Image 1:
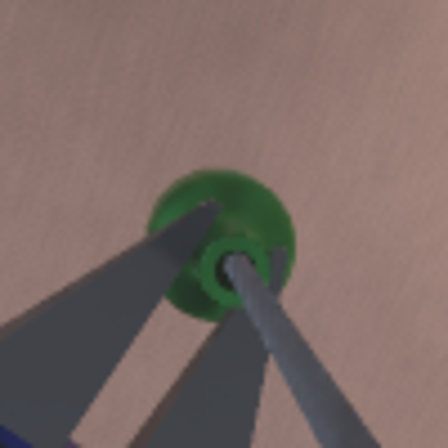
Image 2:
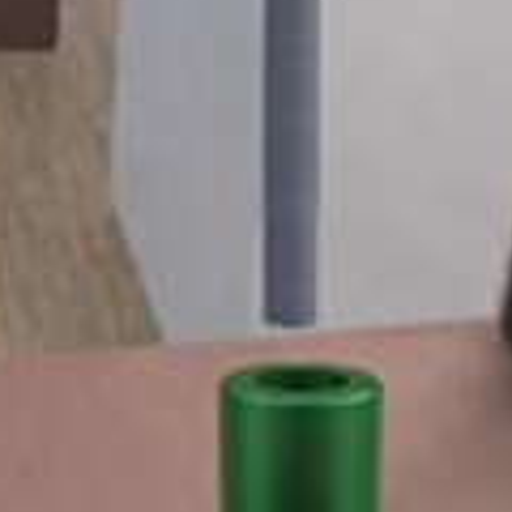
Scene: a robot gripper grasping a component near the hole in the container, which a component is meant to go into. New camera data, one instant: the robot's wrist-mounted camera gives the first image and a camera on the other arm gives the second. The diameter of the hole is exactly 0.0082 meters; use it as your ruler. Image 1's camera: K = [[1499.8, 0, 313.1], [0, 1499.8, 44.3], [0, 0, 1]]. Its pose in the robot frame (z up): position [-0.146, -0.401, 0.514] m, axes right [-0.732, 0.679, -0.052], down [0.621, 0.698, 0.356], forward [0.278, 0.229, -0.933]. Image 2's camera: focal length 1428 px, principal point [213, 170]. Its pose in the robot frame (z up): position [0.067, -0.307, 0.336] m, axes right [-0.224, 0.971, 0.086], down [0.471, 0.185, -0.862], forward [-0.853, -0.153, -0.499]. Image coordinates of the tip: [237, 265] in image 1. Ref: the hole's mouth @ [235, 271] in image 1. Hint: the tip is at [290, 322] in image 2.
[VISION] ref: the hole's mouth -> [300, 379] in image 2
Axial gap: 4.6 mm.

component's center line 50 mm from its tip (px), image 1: [259, 302]
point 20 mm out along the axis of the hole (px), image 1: [243, 284]
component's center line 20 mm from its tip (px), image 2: [291, 83]
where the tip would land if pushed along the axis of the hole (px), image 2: [289, 375]
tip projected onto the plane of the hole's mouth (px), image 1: [235, 263]
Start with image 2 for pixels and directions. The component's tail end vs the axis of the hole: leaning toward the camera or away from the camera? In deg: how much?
0 degrees
